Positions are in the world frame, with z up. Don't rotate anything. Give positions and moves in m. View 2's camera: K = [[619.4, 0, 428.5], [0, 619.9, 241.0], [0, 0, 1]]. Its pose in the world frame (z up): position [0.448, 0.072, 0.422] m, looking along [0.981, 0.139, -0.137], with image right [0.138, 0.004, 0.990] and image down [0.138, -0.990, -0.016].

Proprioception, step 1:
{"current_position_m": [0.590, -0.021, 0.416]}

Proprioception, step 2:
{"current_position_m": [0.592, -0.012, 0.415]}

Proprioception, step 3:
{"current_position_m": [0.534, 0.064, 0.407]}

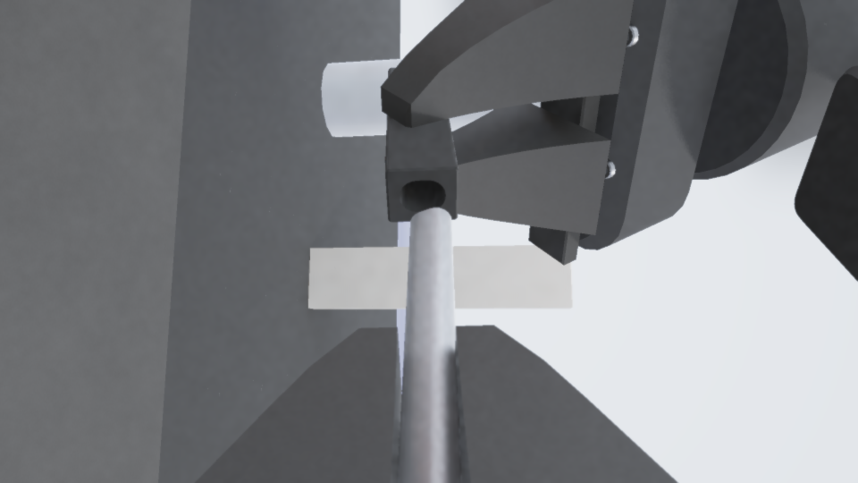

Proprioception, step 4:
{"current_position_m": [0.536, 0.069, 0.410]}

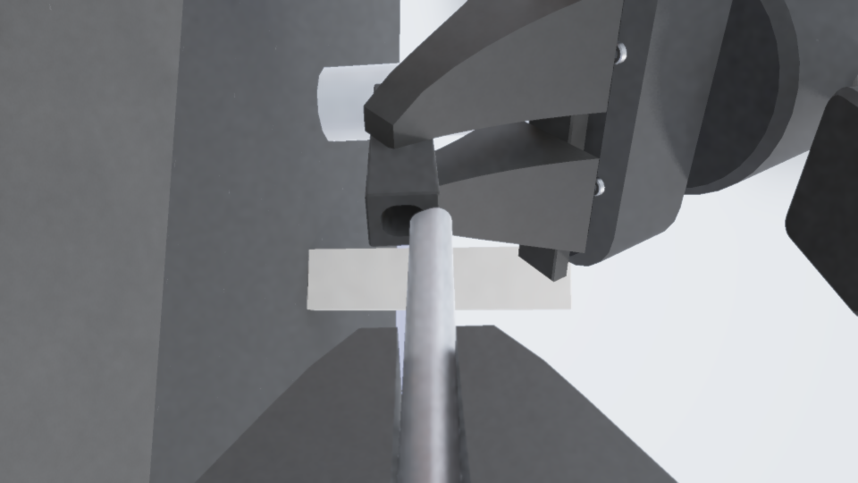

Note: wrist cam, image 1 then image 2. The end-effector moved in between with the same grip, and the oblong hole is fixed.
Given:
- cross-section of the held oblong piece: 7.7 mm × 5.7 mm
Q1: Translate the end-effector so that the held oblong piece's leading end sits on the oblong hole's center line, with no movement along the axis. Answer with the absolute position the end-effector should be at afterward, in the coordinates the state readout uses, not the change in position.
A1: [0.535, 0.069, 0.405]
